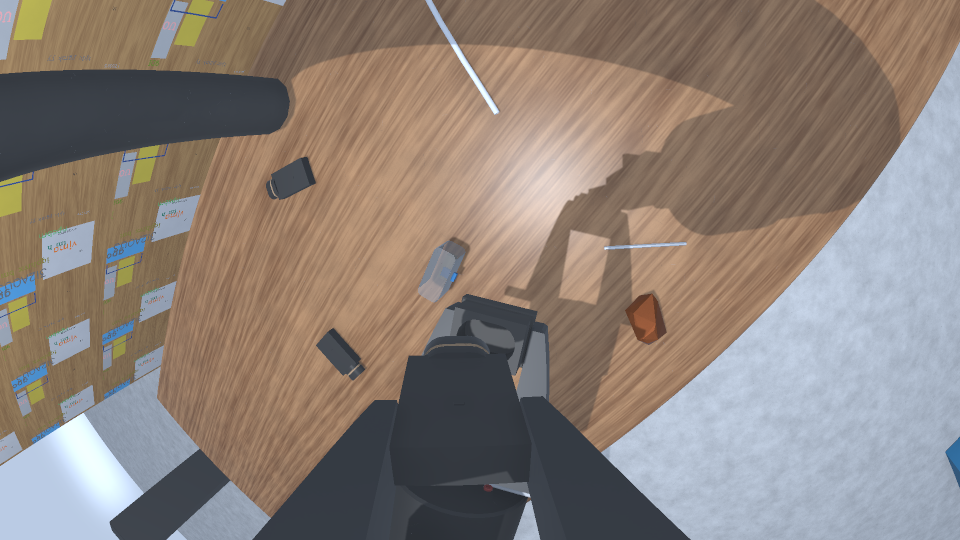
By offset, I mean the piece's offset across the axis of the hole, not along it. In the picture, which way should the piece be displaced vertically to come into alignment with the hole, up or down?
Down
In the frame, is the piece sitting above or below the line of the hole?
Above
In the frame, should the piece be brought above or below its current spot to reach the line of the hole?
Below
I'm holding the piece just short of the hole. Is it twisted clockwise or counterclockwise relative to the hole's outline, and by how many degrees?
Counterclockwise, 10.8 degrees.
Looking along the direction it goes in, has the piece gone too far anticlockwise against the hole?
Yes
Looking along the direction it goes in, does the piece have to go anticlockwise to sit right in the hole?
No
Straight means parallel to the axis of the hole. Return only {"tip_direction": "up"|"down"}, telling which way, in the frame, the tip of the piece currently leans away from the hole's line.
{"tip_direction": "up"}
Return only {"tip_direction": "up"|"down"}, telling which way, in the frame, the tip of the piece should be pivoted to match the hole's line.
{"tip_direction": "down"}
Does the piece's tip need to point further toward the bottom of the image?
Yes
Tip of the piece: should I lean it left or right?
Right.
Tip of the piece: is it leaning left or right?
Left.
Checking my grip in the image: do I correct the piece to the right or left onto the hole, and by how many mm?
Right, 5 mm
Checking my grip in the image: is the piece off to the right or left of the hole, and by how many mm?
Left, 5 mm
